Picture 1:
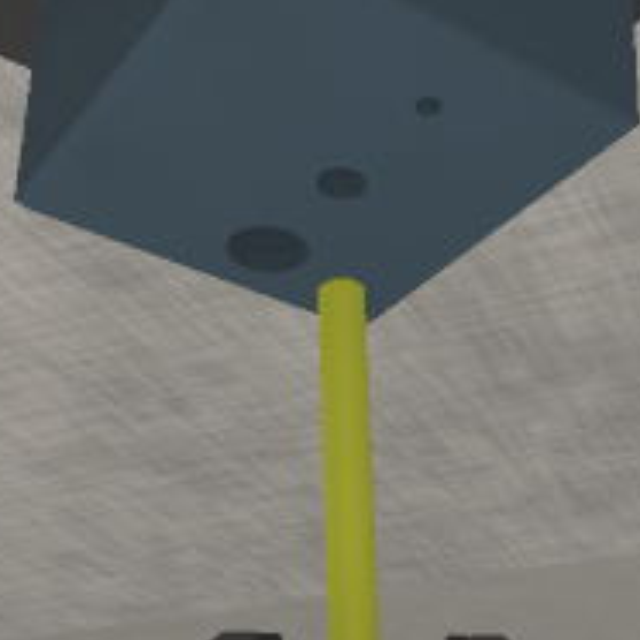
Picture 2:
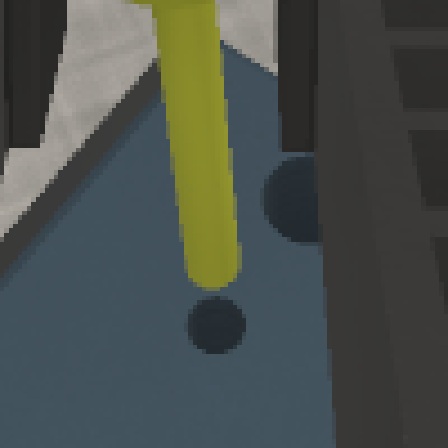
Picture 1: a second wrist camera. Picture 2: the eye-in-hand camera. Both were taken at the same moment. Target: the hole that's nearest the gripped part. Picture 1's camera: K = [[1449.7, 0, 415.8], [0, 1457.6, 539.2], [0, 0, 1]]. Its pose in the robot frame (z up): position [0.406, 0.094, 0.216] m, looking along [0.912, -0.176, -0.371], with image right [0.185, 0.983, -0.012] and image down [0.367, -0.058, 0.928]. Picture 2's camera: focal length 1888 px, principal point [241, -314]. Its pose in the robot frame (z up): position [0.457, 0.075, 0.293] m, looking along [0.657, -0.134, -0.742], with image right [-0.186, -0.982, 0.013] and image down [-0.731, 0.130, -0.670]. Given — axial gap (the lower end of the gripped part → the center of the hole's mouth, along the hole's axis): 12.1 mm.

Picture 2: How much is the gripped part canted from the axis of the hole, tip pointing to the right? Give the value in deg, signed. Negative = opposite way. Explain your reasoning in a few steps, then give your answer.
Tip at [213, 268]
30 mm back along its center line: [190, 62]
If it were straight, that would be at [214, 92]
The difference has a component of 24.0 px to the left
At about 13.23 px/mm, that's 24.0 / 13.23 = 1.8 mm
Its back end leans asin(1.8 / 30) = 3° that way, so its tip points to the right
So: 3

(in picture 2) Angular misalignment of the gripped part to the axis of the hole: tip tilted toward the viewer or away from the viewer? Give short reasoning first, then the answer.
If it were straight, the gripped part would be seen about 25° from end-on
It's seen about 30° from end-on
Its back end leans 30 - 25 = 5° away from the viewer, so its tip points toward the viewer
So: Toward

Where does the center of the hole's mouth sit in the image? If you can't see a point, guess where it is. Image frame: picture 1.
[342, 183]

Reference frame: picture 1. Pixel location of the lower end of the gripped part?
[340, 284]

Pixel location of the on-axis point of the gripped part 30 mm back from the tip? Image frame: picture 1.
[351, 571]

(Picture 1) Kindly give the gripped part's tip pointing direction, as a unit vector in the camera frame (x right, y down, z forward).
[-0.05, -0.96, 0.29]

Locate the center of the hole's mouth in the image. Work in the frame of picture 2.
[216, 325]

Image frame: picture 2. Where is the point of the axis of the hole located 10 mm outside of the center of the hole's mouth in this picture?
[216, 277]

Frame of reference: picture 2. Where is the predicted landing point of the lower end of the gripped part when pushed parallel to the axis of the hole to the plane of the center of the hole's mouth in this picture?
[213, 326]

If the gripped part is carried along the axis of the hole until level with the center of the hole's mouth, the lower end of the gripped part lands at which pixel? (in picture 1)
[344, 183]
